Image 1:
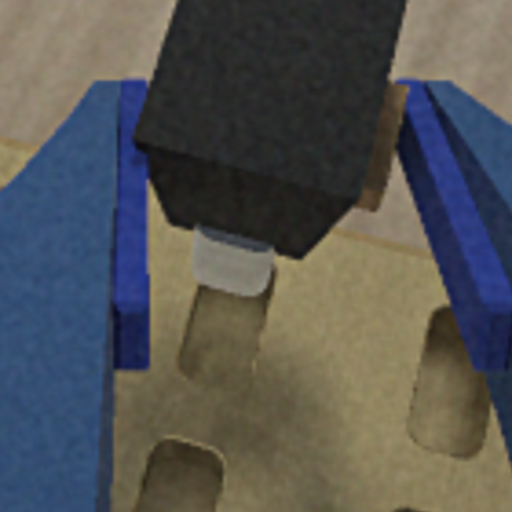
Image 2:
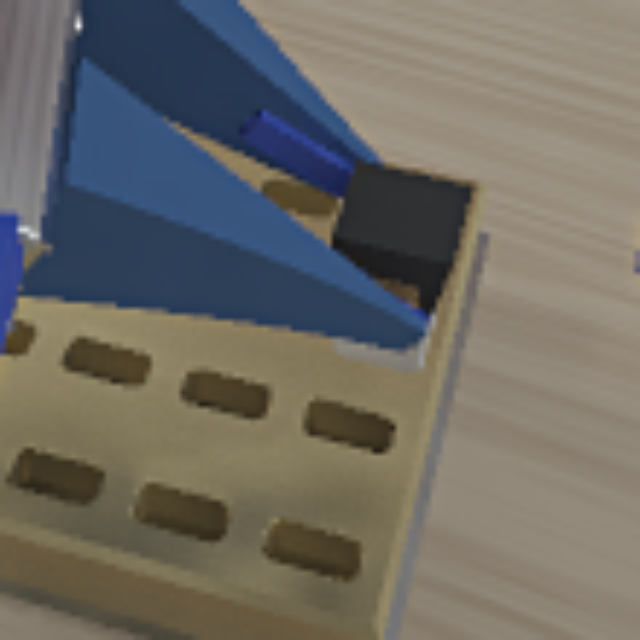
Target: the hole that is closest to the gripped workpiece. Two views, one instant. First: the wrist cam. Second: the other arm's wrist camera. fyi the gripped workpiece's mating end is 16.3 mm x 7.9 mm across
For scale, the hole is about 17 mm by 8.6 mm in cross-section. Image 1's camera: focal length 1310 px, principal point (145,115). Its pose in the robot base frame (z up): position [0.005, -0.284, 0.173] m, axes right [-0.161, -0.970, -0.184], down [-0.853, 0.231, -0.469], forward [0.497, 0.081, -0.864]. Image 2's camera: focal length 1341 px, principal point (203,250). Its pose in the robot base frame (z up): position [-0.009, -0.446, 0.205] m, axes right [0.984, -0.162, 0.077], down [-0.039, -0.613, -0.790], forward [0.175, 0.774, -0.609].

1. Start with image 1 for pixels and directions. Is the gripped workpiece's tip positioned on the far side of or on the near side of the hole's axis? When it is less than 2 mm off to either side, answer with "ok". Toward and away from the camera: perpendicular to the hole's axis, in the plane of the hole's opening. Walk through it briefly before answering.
Image 1: tip at (244,219), hole at (227,315)
Image 2: tip at (378,347), hole at (348,425)
Let g be the gap along the axis, d the offset away from image 1's camera, and s the offset to the right in image 1
s ≈ -0.1 mm
In image 1 it looks 9.8 mm out along the axis: 0.29 g + 0.96 d = 9.8
In image 2 it looks 14.2 mm out along the axis: 0.58 g - 0.82 s = 14.2
Solving: g = 24.3 mm, d = 2.9 mm
So: far side
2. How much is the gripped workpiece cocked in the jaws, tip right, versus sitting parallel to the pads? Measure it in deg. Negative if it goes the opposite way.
0
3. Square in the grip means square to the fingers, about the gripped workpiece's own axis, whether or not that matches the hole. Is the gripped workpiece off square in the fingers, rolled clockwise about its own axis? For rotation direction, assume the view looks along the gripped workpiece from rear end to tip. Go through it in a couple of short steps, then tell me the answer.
Across its tip, its midline runs from (209,209) to (280,228)
Square in the fingers, that would run from (207,219) to (281,219)
So it's rolled about 16° clockwise
So: yes
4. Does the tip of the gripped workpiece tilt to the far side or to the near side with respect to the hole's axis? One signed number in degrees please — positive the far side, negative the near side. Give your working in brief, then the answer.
If it were straight, the gripped workpiece would be seen about 21° from end-on
It's seen about 21° from end-on
Its rear end leans 21 - 21 = 0°
So: 0
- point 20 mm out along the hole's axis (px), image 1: (238,259)
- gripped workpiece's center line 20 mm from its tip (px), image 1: (260,138)
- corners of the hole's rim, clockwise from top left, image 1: (211,239), (280,258), (245,394), (172,373)
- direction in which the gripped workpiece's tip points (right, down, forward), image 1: [0.00, 0.42, 0.91]
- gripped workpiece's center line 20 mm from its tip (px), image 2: (392,272)
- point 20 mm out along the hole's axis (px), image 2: (359,360)
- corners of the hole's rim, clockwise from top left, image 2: (310,395), (397,418), (388,455), (298,431)
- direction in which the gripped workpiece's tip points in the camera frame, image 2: [-0.02, 0.67, 0.75]
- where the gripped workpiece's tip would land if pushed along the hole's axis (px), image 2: (363,427)
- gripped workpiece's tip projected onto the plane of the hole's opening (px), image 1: (231,292)
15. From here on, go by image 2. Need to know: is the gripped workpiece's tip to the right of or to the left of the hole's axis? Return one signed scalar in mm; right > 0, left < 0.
2.8
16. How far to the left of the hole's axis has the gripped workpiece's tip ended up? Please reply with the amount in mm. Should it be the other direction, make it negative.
-2.8
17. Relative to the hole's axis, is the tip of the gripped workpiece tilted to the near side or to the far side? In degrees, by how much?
0°
